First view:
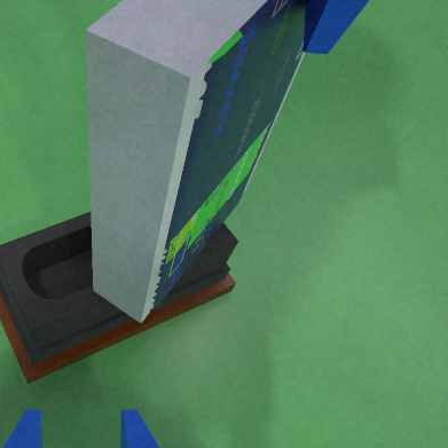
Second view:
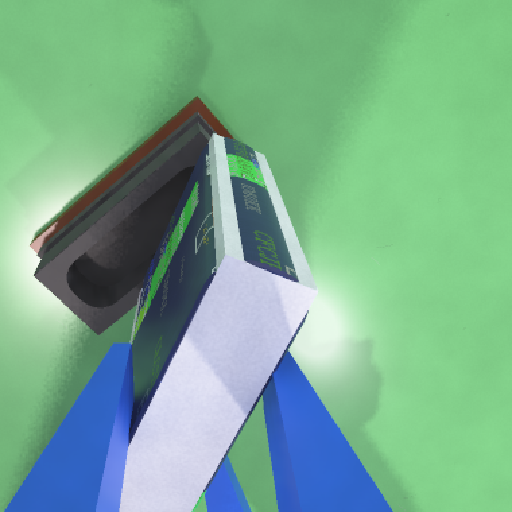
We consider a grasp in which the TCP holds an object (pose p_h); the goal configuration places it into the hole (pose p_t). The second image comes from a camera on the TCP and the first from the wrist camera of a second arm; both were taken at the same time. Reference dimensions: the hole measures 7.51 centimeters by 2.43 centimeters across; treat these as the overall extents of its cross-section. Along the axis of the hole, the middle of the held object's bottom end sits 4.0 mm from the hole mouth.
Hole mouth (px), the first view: (116,244)
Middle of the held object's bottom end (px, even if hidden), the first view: (174,236)
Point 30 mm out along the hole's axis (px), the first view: (125,192)
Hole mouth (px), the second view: (146,239)
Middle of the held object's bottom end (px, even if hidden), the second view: (199,226)
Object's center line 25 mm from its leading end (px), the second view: (199,255)
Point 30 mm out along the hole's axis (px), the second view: (143,273)
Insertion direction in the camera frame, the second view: [-0.05, -0.29, 0.96]
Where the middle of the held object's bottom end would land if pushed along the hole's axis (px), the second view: (199,222)
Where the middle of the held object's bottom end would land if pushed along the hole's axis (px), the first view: (172,242)

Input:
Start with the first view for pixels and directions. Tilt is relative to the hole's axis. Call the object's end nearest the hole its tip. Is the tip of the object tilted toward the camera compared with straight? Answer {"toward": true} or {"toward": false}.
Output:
{"toward": false}

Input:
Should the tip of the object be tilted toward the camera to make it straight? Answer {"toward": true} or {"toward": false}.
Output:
{"toward": true}

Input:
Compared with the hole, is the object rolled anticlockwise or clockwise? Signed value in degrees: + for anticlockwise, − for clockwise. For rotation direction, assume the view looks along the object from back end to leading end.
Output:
26

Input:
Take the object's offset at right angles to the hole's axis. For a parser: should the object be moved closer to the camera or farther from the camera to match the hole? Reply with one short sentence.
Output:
It should be moved closer to the camera.

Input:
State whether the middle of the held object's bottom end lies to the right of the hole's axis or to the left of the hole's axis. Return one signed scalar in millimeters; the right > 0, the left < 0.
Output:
20.5

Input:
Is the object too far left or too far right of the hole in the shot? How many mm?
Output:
Right, 20.5 mm

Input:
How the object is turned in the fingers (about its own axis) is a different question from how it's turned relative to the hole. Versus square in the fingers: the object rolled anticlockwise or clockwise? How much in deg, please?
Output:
24° clockwise

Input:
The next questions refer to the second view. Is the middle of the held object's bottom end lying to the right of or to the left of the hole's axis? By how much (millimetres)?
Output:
20.7 mm right

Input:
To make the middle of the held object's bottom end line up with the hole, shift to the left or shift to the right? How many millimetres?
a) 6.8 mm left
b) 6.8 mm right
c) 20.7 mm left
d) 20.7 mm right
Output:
c

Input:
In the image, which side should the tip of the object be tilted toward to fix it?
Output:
Left

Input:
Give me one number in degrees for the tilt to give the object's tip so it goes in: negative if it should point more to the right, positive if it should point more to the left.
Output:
+3°
